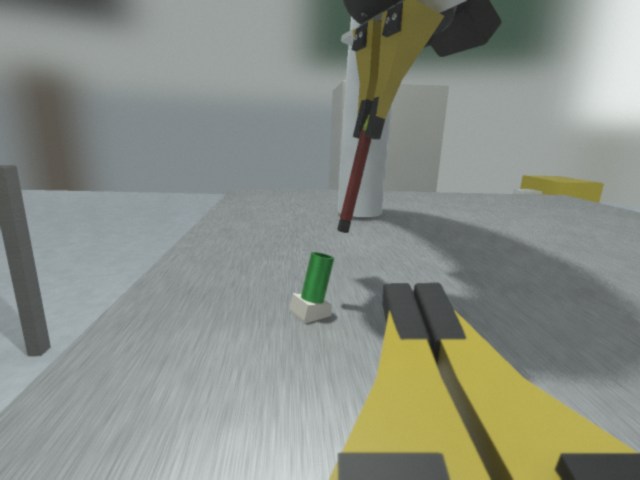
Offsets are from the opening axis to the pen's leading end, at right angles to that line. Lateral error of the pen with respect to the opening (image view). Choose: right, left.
Right

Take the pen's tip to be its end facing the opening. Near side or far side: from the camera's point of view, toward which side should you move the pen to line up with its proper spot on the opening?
Near side

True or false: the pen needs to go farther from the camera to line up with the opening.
False
